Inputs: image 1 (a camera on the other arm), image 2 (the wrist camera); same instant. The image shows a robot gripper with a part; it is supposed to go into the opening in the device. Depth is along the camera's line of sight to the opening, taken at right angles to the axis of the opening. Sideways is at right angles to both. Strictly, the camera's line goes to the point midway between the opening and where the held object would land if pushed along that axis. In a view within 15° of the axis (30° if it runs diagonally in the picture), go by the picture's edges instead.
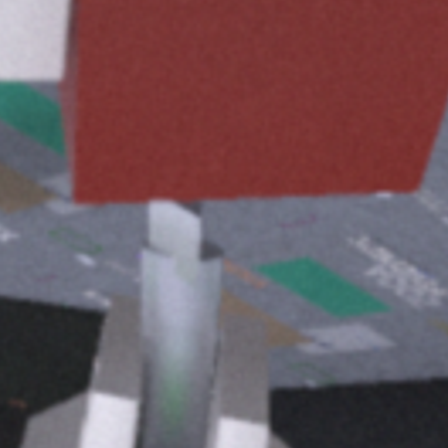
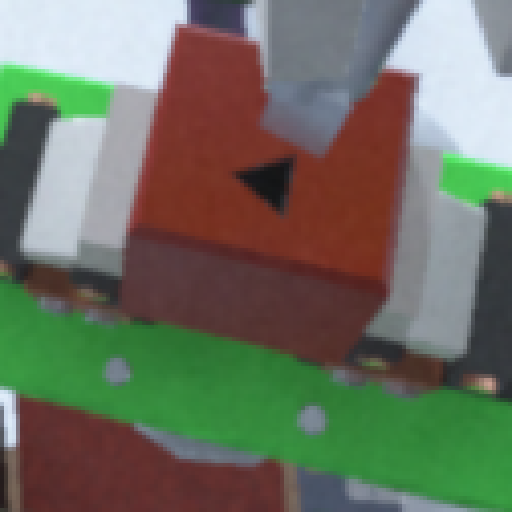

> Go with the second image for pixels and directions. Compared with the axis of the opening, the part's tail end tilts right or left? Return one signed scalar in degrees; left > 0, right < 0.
-3

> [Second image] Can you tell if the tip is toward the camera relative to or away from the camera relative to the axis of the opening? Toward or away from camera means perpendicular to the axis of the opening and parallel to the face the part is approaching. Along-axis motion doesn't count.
toward

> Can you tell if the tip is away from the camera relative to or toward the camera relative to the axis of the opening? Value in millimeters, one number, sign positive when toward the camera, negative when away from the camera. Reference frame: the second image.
1.8

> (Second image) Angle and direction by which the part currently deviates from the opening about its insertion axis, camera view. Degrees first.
15° counterclockwise

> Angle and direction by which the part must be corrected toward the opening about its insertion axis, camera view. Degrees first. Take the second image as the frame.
15° clockwise
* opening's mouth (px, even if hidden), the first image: [201, 74]
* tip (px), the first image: [185, 195]
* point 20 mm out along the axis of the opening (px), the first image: [184, 206]
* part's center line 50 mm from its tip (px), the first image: [173, 430]
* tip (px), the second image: [297, 127]
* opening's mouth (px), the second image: [270, 182]
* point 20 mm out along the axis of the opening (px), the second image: [295, 110]
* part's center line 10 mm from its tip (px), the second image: [319, 84]
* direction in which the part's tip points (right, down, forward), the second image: [-0.02, 0.46, 0.89]
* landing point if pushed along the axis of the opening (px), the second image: [271, 197]
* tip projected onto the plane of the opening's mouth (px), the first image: [202, 62]

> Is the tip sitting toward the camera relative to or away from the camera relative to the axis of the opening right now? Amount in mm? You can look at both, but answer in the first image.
away, 1.9 mm

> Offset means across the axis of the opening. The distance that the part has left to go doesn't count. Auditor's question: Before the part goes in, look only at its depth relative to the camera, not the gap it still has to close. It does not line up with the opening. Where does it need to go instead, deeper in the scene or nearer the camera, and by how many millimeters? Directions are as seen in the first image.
Nearer the camera, 1.9 mm
